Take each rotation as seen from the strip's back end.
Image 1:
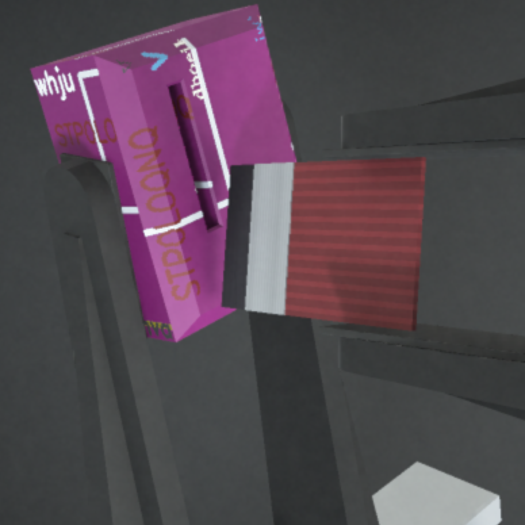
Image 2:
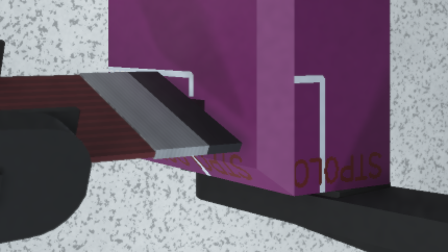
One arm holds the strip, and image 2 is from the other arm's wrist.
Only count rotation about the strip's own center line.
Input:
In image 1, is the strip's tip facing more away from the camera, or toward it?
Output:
Away
